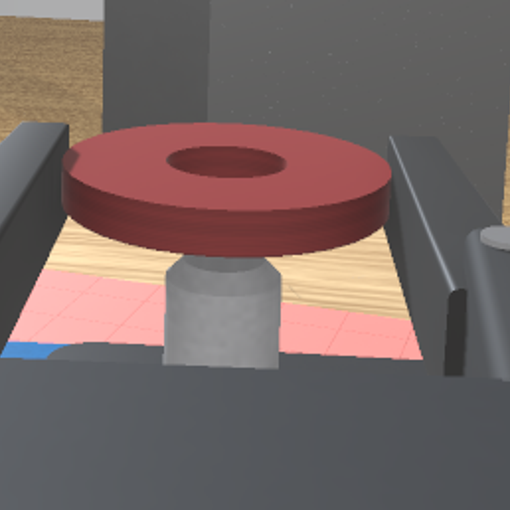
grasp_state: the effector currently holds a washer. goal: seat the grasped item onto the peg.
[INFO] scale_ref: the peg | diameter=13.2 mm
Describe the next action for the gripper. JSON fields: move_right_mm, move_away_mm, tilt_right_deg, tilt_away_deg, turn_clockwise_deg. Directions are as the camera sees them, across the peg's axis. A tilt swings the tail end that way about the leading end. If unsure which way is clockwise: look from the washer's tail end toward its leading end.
{"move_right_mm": 0.1, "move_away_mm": -0.2, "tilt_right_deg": 0, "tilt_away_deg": 0, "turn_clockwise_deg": 0}
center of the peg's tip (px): (224, 258)
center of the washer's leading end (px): (225, 204)
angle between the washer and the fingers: 90 degrees
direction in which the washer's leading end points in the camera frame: [-0.04, 0.99, 0.17]
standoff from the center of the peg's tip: 6 mm
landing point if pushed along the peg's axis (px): (223, 257)
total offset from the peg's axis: 0 mm
